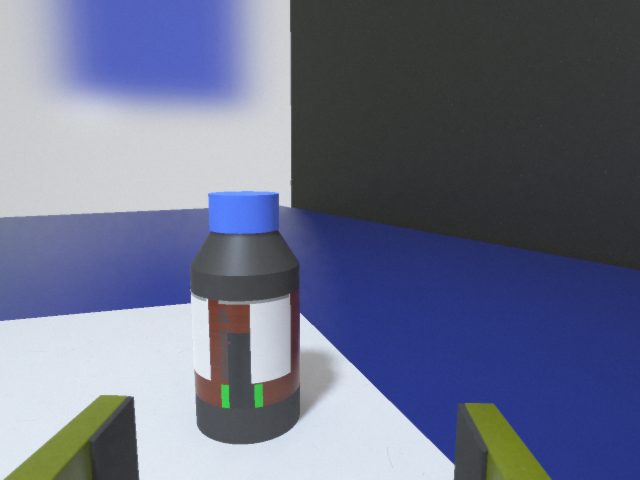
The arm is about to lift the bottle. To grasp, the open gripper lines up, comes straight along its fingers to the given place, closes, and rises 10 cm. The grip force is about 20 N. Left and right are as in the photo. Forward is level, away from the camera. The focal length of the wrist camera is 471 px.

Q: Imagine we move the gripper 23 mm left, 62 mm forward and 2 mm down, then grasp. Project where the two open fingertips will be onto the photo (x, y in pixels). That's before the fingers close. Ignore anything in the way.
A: (139, 347) and (343, 350)

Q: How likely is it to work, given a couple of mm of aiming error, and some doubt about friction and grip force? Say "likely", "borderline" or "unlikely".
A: unlikely
